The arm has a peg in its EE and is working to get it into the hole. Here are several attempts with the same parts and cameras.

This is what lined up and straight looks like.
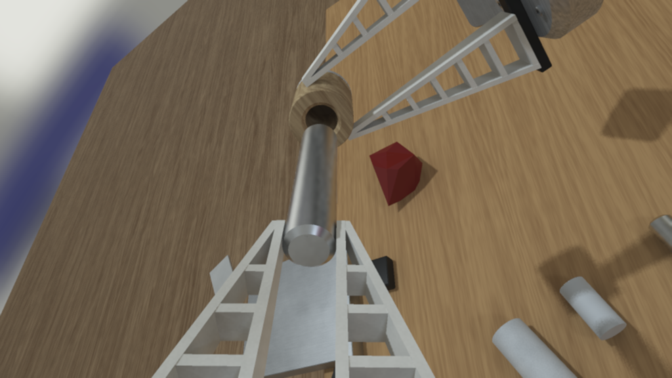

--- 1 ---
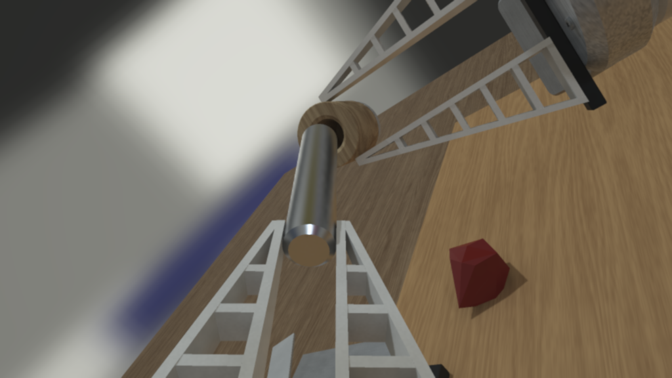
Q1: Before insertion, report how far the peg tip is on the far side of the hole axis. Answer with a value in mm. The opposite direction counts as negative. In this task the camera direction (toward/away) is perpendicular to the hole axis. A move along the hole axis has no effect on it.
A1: -1.7

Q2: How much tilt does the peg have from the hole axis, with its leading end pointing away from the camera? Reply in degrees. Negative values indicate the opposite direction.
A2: 17
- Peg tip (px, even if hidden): (319, 138)

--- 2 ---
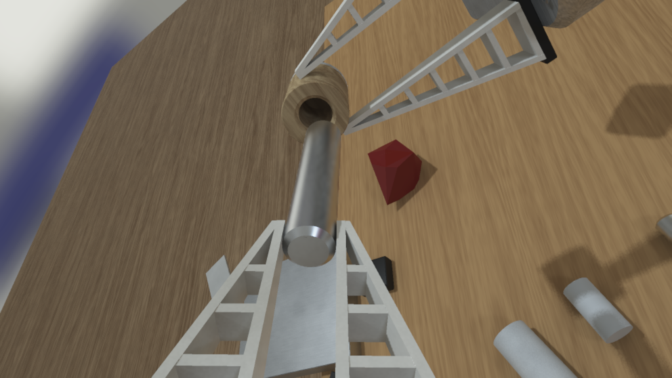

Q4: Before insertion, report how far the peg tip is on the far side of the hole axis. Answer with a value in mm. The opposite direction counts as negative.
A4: 3.8

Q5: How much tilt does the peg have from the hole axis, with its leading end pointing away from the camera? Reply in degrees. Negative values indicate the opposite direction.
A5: -2
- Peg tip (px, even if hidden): (323, 135)

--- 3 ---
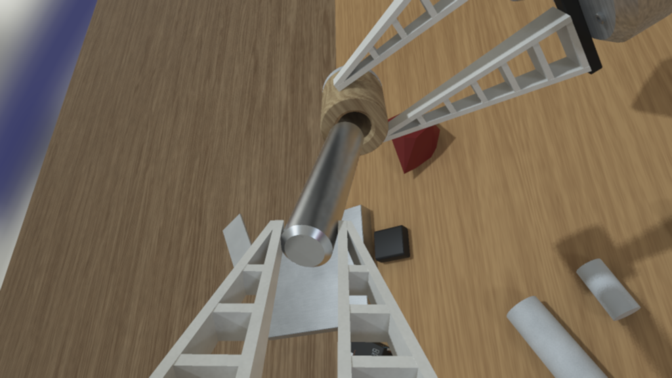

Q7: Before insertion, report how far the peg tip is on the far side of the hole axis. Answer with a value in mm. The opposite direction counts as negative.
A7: -2.9

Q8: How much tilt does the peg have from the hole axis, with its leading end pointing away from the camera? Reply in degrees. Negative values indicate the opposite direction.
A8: 8
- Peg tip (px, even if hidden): (346, 136)

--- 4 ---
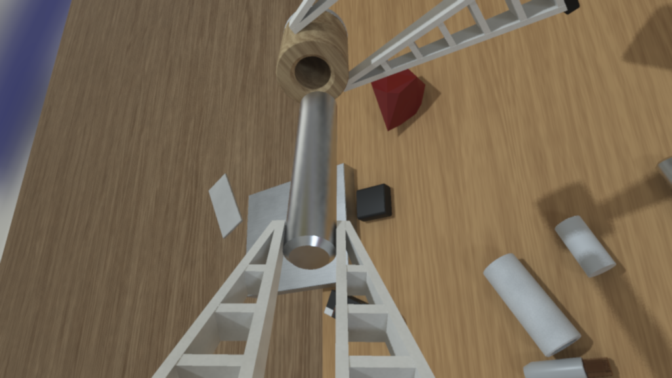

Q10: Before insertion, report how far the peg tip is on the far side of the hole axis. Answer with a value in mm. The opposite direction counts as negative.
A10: 5.5

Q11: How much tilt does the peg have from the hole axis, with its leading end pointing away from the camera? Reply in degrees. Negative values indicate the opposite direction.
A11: 0
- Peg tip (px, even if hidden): (318, 105)

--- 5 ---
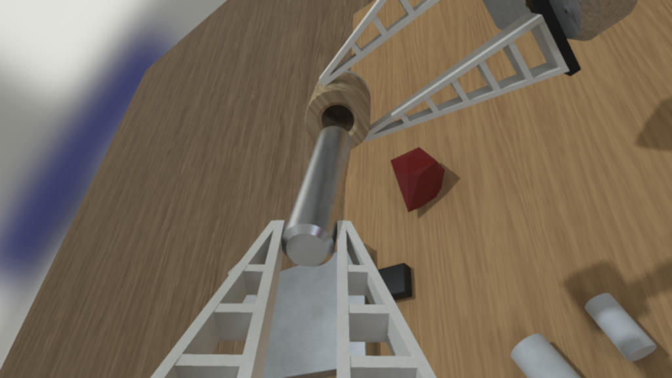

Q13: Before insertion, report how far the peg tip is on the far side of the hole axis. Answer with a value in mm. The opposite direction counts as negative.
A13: 2.2

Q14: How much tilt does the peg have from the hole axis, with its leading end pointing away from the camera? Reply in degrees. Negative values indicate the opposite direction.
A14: 0
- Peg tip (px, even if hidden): (334, 140)

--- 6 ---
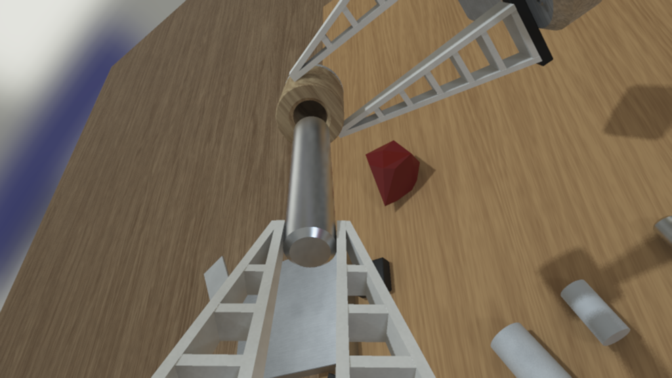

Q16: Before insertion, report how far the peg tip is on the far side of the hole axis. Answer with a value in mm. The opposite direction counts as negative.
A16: 1.3

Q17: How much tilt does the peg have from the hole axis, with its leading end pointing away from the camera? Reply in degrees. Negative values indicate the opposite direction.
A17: -3
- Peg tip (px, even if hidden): (311, 131)
